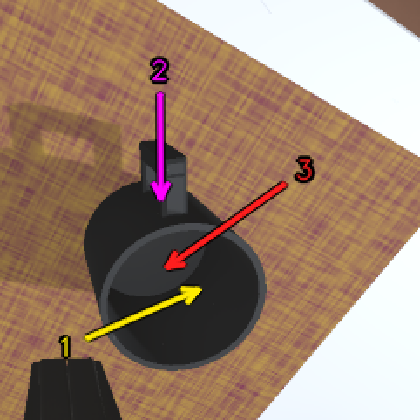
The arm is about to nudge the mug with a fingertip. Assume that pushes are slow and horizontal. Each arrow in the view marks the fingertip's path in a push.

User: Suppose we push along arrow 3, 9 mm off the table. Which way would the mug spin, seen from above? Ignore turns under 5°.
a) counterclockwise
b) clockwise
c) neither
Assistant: b
